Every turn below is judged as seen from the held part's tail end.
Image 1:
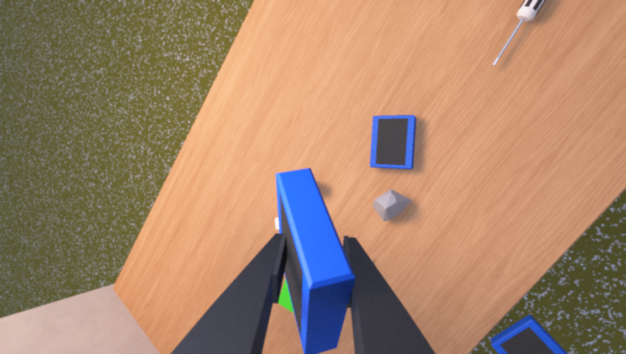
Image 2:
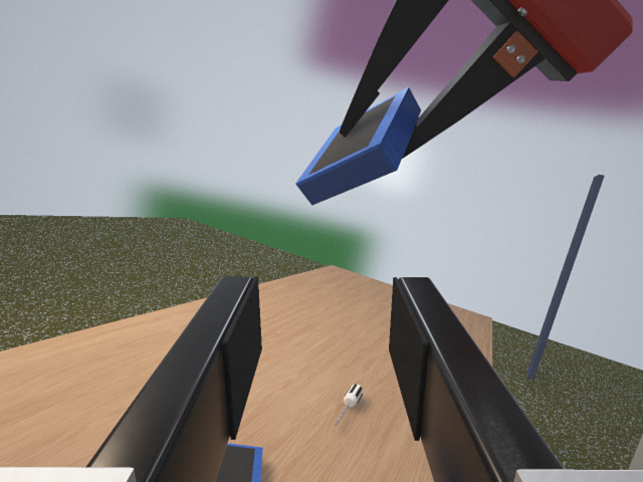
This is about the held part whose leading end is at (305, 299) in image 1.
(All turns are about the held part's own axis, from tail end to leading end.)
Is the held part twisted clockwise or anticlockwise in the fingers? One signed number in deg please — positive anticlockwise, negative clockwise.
19
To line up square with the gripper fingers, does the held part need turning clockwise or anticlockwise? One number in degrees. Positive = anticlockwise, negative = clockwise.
-19
